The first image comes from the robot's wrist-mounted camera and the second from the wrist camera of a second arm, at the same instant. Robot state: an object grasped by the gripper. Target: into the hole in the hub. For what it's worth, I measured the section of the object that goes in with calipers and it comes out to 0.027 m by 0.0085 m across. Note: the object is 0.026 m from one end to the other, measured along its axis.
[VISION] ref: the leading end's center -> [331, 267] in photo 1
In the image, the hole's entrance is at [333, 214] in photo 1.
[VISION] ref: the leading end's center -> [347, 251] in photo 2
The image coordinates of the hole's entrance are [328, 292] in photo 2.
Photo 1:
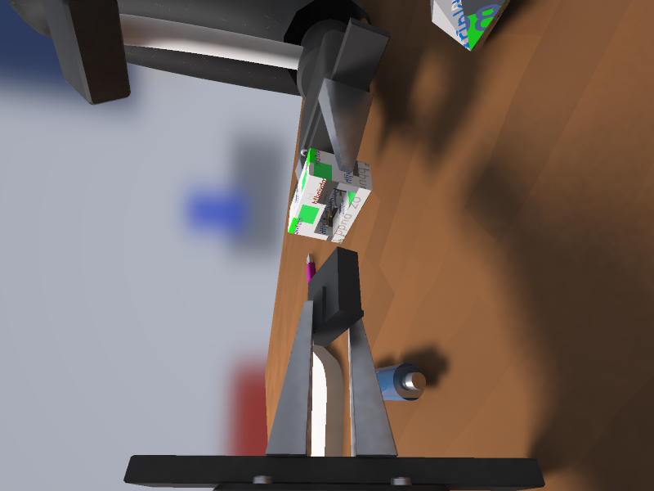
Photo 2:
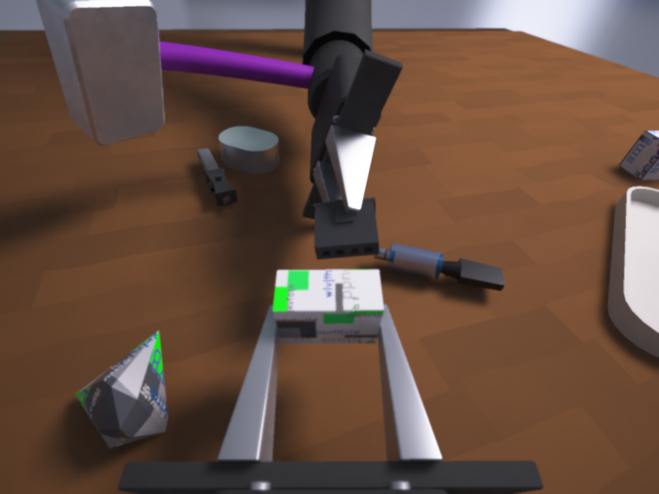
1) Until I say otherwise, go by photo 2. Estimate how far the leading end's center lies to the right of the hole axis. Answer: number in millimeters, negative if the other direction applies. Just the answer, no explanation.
8
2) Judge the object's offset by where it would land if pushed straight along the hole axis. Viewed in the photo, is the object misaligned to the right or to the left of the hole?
Right
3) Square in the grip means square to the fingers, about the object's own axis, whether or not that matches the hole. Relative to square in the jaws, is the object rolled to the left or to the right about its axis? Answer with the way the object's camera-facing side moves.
Left
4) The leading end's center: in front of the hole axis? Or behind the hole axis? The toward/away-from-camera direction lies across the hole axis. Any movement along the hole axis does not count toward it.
Behind
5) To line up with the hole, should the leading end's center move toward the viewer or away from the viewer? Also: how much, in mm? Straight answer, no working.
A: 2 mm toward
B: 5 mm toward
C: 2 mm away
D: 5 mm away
A
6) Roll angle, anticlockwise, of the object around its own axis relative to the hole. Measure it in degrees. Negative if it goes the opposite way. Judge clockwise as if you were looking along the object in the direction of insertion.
-7
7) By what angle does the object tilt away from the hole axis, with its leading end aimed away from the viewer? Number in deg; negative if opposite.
0
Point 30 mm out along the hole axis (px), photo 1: [334, 274]
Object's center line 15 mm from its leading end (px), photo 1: [331, 301]
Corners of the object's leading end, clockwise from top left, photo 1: [337, 245], [357, 251], [326, 286], [308, 281]
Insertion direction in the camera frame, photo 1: [0.01, -0.78, 0.63]
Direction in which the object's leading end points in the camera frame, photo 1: [0.01, -0.78, 0.63]
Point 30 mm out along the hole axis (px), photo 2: [327, 233]
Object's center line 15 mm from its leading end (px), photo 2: [345, 225]
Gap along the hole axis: 21 mm
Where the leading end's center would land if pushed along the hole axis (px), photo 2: [349, 295]
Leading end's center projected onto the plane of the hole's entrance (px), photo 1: [331, 227]
